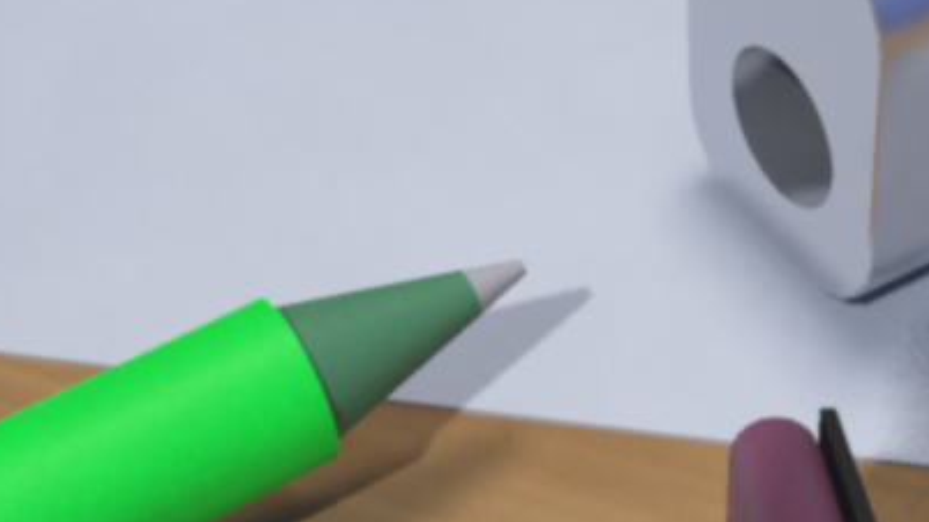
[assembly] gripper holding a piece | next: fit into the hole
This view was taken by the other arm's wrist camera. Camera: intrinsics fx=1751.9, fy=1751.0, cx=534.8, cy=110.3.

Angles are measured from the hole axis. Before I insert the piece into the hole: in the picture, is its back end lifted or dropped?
Dropped
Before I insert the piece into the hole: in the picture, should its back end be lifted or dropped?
Lifted
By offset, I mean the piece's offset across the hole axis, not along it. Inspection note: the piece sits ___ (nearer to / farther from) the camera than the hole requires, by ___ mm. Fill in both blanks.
Nearer to, 2.6 mm
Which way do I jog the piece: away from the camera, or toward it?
away
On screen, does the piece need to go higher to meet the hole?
Yes
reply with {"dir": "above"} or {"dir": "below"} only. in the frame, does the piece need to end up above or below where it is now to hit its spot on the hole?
{"dir": "above"}
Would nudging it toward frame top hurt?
No
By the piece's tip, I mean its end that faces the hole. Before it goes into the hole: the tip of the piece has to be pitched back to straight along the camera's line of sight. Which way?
Toward the lens
